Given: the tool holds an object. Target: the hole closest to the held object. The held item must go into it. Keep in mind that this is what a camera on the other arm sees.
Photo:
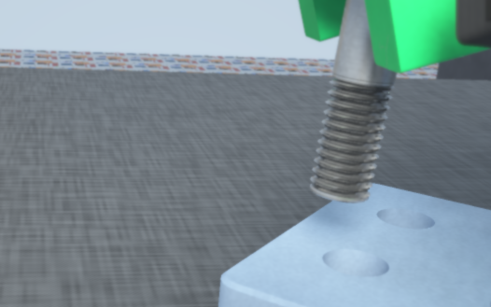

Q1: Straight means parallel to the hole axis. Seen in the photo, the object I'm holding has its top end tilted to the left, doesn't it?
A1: No
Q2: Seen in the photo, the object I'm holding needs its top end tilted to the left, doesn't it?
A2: Yes
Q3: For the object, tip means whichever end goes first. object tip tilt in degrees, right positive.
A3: -3
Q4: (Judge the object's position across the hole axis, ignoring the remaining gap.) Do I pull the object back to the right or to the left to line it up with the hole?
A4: right
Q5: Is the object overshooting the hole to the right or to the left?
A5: left
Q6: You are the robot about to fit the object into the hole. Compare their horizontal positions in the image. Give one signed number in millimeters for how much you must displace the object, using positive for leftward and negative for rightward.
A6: -4.4 mm
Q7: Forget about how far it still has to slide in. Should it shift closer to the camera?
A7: No
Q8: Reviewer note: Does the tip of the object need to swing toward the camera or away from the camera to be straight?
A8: The tip needs to swing 3° away from the camera.
